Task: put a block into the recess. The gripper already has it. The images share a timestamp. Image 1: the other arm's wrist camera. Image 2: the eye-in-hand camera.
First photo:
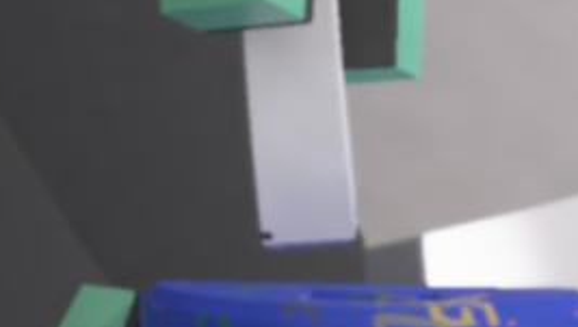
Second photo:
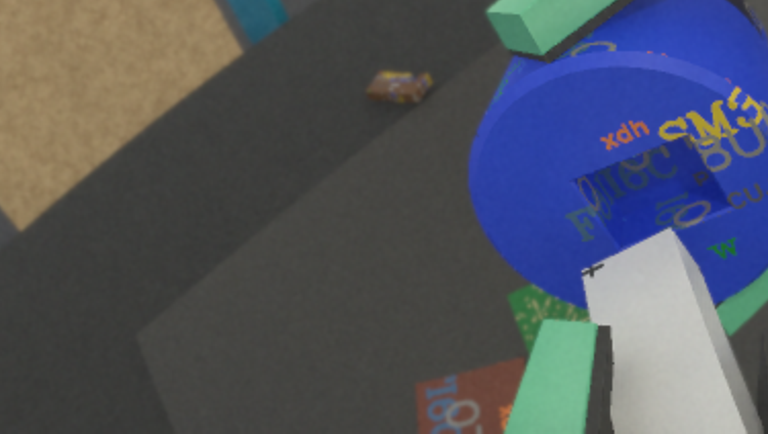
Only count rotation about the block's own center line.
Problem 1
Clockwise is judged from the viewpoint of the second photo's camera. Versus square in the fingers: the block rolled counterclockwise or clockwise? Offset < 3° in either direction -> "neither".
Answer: counterclockwise
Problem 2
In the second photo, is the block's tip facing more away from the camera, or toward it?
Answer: away
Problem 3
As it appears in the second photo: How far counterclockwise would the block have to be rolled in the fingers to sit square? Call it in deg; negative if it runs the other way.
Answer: -27
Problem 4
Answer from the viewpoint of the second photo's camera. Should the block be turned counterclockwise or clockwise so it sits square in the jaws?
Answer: clockwise
